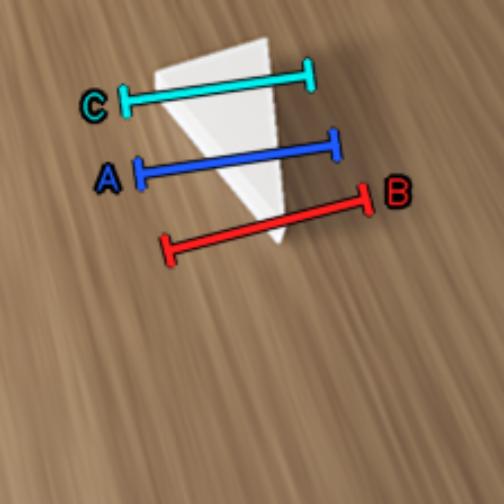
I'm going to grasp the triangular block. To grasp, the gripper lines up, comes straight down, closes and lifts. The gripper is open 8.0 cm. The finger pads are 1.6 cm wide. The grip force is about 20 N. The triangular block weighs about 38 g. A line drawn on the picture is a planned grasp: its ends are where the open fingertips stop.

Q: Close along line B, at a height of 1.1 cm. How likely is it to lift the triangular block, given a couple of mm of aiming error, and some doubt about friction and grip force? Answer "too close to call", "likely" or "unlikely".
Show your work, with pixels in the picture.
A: Open fingertips: (167, 250) and (365, 199)
Way in: clear.
The fingers overlap it by 1.1 cm from their tips.
Width at the pads: 0.7 cm
Once gripped, the pads press on it about 15° from head-on.
Weight: about 38 g
Center of mass: (232, 119), 4.4 cm horizontally from the middle of where it's gripped
The pads can hold that.
Answer: likely
